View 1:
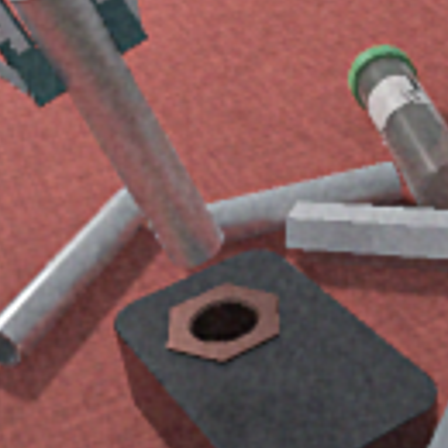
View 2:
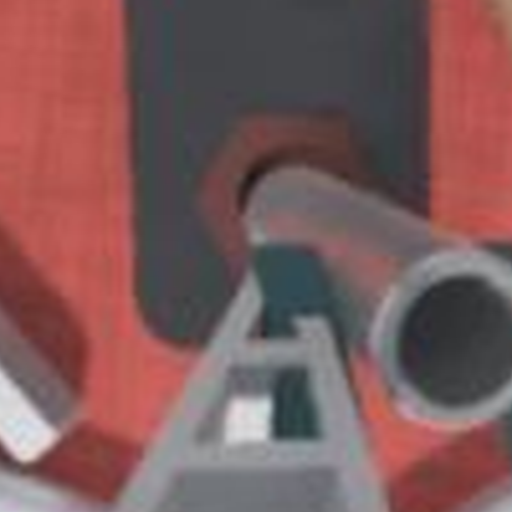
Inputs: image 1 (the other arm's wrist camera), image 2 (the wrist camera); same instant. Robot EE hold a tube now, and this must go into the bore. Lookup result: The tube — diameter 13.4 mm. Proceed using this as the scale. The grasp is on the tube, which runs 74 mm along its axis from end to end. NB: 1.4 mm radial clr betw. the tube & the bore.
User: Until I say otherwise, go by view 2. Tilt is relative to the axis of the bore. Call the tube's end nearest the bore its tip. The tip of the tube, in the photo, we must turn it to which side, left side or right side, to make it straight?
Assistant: right

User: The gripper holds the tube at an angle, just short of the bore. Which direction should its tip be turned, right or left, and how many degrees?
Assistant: Right, 16 degrees

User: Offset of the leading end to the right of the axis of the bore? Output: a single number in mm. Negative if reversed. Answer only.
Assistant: 3.4

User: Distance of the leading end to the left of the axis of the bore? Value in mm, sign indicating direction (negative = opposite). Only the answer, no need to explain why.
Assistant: -3.4

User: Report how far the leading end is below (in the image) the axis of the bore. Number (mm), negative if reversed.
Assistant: -0.7
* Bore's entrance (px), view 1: (223, 320)
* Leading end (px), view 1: (196, 246)
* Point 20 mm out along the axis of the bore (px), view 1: (210, 252)
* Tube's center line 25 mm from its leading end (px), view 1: (149, 166)
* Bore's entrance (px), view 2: (290, 200)
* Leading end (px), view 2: (294, 215)
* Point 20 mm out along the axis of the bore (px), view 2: (273, 216)
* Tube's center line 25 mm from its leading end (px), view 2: (331, 242)
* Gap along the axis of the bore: 23.6 mm
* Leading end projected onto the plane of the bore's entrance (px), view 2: (312, 196)
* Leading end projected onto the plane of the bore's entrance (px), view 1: (212, 327)
